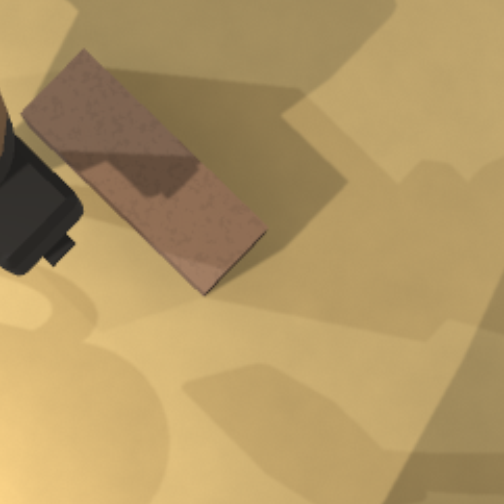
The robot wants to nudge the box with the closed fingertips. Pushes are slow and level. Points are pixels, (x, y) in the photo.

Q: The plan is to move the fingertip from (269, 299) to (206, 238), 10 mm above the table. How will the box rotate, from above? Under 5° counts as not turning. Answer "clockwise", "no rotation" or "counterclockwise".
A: no rotation
